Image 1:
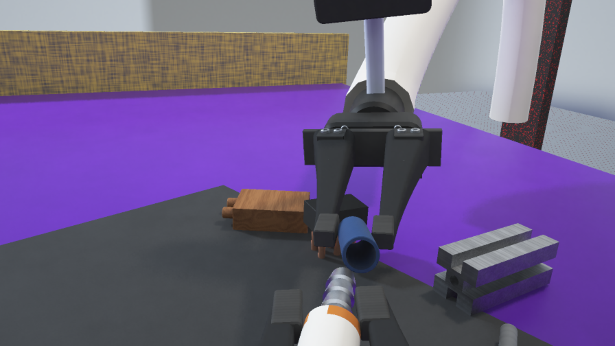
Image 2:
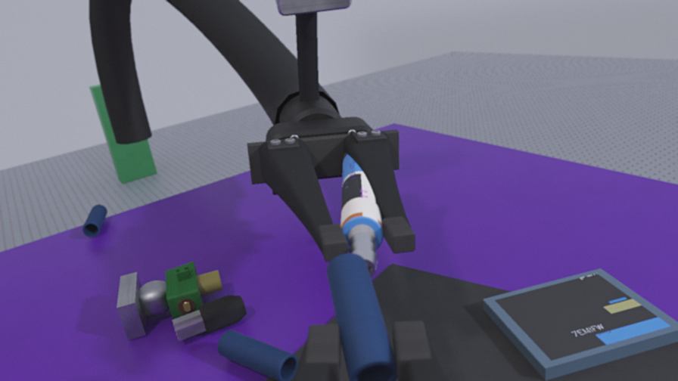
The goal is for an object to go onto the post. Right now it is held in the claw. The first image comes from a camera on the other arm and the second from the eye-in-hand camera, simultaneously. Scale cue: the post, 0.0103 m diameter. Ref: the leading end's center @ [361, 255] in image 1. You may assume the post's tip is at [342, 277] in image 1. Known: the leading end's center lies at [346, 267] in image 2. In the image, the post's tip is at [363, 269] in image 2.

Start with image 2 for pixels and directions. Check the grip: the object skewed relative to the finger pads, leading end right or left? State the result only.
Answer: Left
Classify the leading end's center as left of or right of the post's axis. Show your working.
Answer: Leading end at [346, 267], post at [363, 269]
Gap along the axis ≈ 7.2 mm
Pushed straight on, it lands at [346, 257]
Its miss has a component of 17.1 px left
Scale that way ≈ 2.92 px/mm
Offset = 17.1 / 2.92 = 5.9 mm
Answer: Left
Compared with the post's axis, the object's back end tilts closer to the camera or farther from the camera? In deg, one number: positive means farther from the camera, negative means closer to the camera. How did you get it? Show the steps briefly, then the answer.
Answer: If it were straight, the object would be seen about 28° from end-on
It's seen about 45° from end-on
Its back end leans 45 - 28 = 17° farther from the camera, so its leading end points closer to the camera
Answer: 17
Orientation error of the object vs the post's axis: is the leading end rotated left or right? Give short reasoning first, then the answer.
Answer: Leading end at [346, 267]
30 mm back along its center line: [365, 341]
If it were straight, that would be at [346, 320]
The difference has a component of 18.8 px right
At about 3.6 px/mm, that's 18.8 / 3.6 = 5.2 mm
Its back end leans asin(5.2 / 30) = 10° that way, so its leading end points left
Answer: Left
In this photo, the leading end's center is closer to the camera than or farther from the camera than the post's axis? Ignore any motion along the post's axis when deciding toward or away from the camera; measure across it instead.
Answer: Closer
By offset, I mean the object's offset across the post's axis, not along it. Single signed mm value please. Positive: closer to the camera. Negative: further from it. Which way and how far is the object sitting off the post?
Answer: 4.7
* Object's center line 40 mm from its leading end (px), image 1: [352, 232]
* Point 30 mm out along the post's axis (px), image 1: [351, 235]
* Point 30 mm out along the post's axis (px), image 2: [366, 319]
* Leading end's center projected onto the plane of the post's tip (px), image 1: [359, 265]
